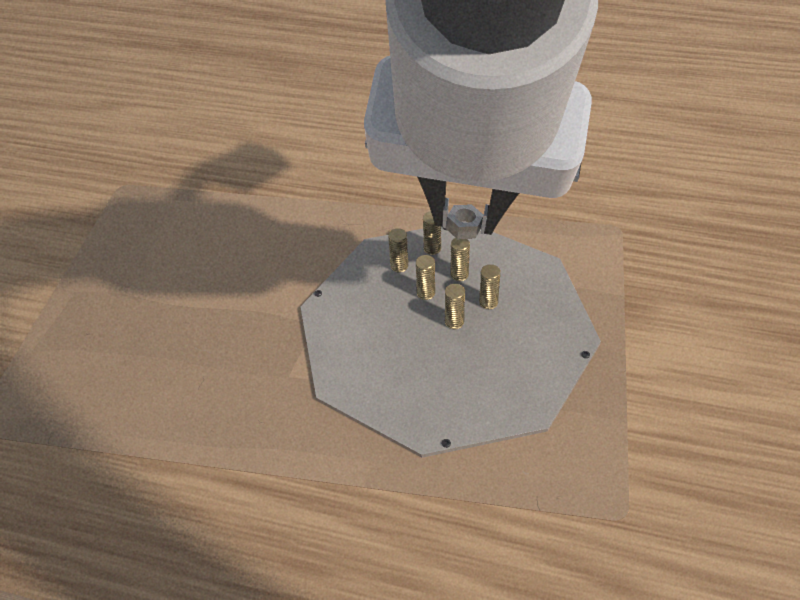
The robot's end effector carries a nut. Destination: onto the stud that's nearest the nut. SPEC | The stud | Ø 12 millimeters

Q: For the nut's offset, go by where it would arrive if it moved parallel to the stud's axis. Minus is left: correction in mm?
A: -1.7 mm
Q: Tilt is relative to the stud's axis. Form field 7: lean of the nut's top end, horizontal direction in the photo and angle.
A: Right, 5°
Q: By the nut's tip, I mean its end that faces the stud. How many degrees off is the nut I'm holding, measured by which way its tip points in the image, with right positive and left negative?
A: -5°
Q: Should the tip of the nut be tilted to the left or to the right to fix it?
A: The tip should be tilted to the right.
